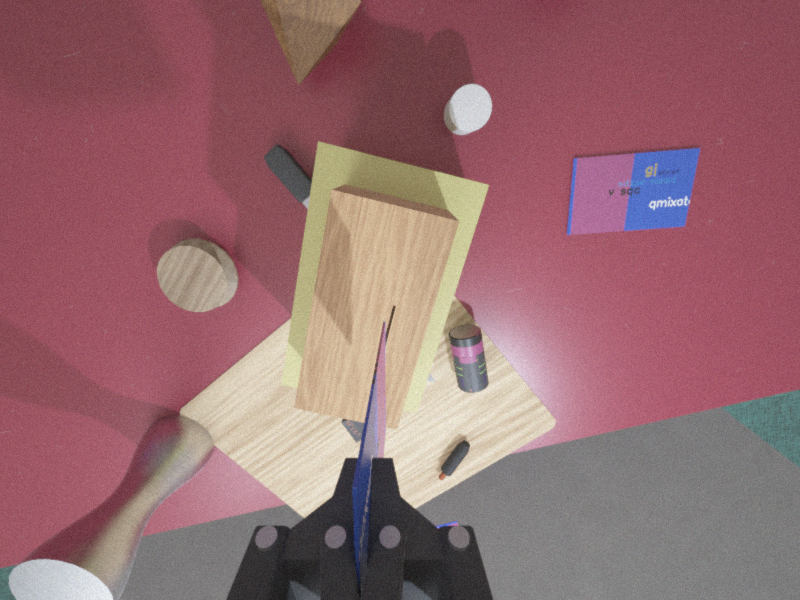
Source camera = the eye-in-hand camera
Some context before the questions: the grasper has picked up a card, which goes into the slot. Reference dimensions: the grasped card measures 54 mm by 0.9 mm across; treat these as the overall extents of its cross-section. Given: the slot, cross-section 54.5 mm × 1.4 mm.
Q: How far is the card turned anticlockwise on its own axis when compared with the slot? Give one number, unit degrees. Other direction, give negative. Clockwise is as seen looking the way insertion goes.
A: 13
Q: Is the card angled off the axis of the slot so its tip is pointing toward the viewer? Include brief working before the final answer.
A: Tip at (384, 379)
50 mm back along its center line: (374, 464)
If it were straight, that would be at (377, 469)
The difference has a component of 5.4 px toward the viewer
At about 2.54 px/mm, that's 5.4 / 2.54 = 2.1 mm
Its rear end leans asin(2.1 / 50) = 2° that way, so its tip points away from the viewer
=> No
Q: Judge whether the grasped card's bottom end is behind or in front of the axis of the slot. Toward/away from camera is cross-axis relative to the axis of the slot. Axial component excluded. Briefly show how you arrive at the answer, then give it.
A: Tip at (384, 379), slot at (381, 354)
Gap along the axis ≈ 26.1 mm
Pushed straight in, it lands at (386, 350)
Its miss has a component of 4.3 px toward the viewer
Scale that way ≈ 1.76 px/mm
Offset = 4.3 / 1.76 = 2.4 mm
=> In front
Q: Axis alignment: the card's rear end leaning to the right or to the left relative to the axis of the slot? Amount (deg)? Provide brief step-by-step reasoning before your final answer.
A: Tip at (384, 379)
50 mm back along its center line: (374, 464)
If it were straight, that would be at (377, 469)
The difference has a component of 4.3 px to the left
At about 3.28 px/mm, that's 4.3 / 3.28 = 1.3 mm
Its rear end leans asin(1.3 / 50) = 1° that way, so its tip points to the right
=> Left, 1°
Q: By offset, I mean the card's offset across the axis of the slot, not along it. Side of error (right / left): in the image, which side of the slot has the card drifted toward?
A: Right
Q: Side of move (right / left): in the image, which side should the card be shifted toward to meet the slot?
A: Left
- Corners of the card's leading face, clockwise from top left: (383, 324), (385, 324), (385, 429), (383, 429)
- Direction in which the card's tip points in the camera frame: [0.04, -0.31, 0.95]
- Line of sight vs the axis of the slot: 29°
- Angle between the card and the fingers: 15°
